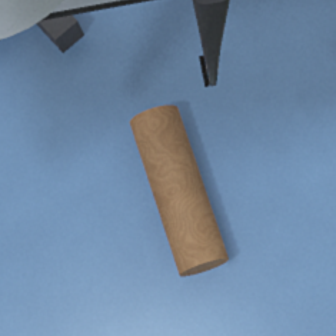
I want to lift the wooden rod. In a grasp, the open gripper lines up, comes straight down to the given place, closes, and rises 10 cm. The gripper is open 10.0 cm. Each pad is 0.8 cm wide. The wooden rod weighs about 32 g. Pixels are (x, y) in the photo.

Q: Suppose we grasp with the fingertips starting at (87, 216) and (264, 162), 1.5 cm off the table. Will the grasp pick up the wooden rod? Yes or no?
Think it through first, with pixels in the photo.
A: Way in: clear.
The fingers overlap it by 1.3 cm from their tips.
Width at the pads: 2.6 cm
Once gripped, the pads press on it about 5° from head-on.
Weight: about 32 g
Center of mass: (178, 190), 0.1 cm horizontally from the middle of where it's gripped
The pads can hold that.
Answer: Yes
